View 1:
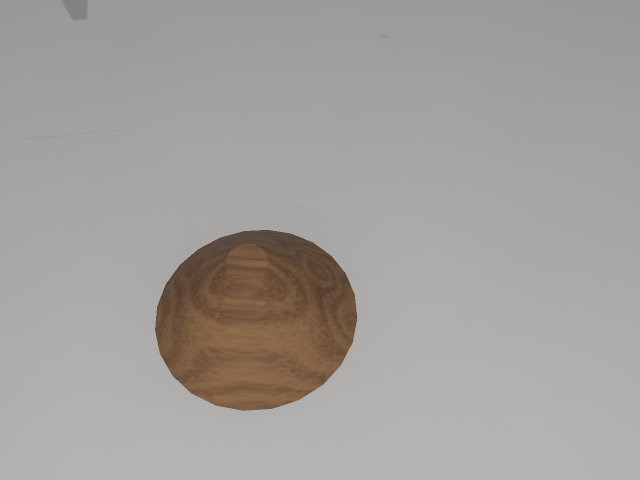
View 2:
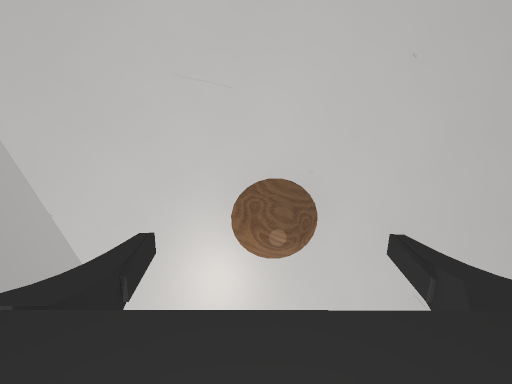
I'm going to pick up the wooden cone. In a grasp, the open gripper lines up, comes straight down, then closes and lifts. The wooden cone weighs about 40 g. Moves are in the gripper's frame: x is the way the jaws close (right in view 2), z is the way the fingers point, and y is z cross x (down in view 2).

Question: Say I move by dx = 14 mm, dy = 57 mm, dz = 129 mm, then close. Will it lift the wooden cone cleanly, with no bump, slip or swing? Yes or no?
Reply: No

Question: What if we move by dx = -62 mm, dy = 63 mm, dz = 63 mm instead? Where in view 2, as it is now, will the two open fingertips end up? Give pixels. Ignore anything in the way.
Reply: (90, 289) and (238, 289)

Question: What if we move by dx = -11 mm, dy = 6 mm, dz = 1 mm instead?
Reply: (131, 255) and (359, 256)

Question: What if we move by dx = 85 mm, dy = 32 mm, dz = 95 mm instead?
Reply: (317, 224) and (447, 225)

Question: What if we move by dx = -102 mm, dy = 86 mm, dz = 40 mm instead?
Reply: (7, 345) and (168, 345)

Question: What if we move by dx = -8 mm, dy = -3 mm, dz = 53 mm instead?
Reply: (167, 194) and (336, 195)

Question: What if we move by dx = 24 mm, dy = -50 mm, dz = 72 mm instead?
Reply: (226, 105) and (391, 107)

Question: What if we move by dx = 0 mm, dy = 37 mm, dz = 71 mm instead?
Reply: (189, 246) and (336, 247)
